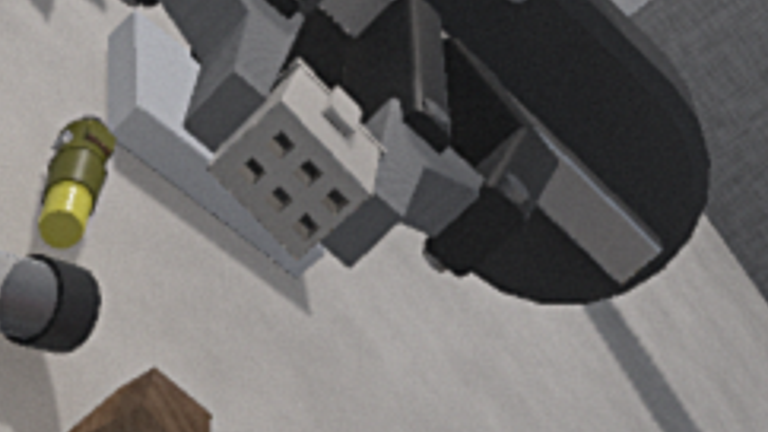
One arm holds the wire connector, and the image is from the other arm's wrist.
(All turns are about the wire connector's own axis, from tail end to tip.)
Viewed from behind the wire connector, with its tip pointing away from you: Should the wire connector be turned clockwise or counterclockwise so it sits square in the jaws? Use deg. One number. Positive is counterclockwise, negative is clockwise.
-5

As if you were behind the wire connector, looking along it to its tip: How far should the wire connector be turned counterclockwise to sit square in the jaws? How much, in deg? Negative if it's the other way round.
-5

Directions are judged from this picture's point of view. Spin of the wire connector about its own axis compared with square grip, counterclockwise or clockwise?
clockwise
